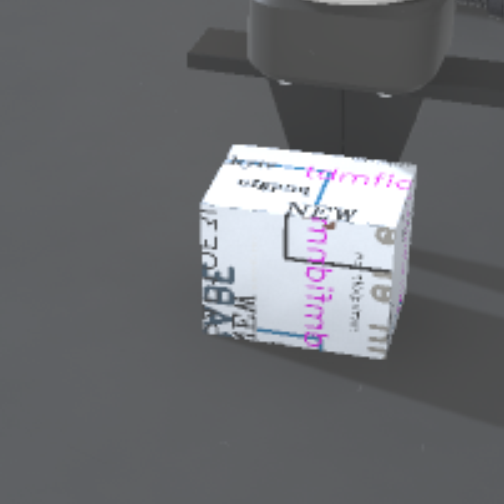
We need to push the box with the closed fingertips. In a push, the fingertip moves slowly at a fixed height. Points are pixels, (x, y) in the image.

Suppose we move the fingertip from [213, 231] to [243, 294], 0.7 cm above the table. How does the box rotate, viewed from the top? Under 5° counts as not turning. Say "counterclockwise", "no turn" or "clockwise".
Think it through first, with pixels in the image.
In the image, it goes mostly down.
The center of mass is at [308, 250]. Projected to the push's height, it's at [306, 294].
The push's line passes left of the center of mass.
Pushing down, left of the center of mass, turns it counterclockwise.
Answer: counterclockwise
